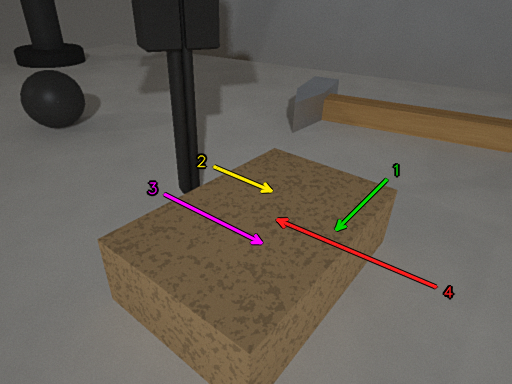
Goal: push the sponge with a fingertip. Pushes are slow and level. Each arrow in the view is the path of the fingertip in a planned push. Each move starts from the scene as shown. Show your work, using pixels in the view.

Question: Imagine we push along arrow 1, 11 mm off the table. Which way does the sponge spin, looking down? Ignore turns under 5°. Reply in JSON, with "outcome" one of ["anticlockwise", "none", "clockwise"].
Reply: Center of mass: [265, 240]
Path: [386, 180] to [336, 229]
Looking along the push, its line passes 18 mm left of the center of mass.
Pushing on the left turns it clockwise.
Answer: {"outcome": "clockwise"}

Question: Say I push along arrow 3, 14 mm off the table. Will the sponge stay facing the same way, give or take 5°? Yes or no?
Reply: Center of mass: [265, 240]
Path: [165, 194] to [260, 242]
Looking along the push, its line passes 1 mm right of the center of mass.
That leaves almost no lever to turn it.
Answer: Yes
